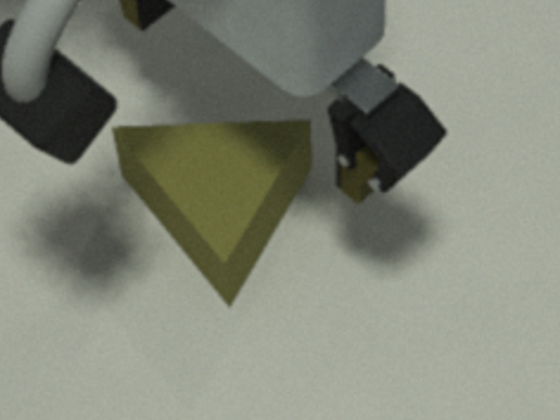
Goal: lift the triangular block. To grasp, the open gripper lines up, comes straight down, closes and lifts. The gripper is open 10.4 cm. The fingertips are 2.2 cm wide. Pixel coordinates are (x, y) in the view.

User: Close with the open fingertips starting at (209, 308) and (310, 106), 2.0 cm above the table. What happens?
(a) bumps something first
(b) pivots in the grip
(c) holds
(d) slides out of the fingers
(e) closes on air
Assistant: c
